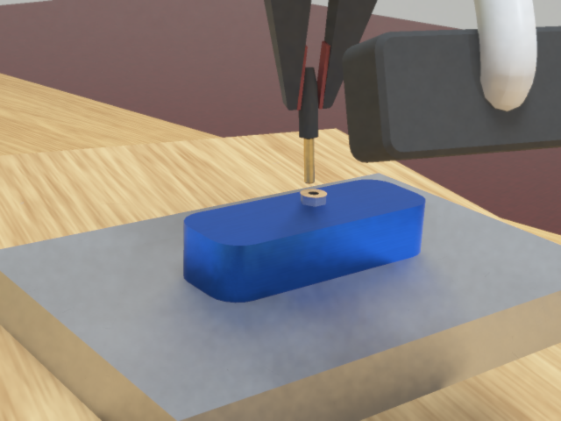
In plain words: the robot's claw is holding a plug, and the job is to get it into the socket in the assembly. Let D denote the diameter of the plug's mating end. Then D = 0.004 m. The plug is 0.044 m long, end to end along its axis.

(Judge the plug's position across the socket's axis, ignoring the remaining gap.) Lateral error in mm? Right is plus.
-1.8 mm
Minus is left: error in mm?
-1.8 mm
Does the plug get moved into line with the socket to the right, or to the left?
right
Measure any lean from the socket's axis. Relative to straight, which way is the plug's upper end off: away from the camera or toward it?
Its upper end is off away from the camera.
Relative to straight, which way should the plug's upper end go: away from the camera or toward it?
Its upper end should go toward the camera.
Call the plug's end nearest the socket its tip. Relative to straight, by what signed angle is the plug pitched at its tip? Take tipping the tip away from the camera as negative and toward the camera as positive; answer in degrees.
+5°
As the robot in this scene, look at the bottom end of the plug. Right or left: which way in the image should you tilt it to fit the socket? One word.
left
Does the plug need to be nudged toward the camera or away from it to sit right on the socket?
Toward it
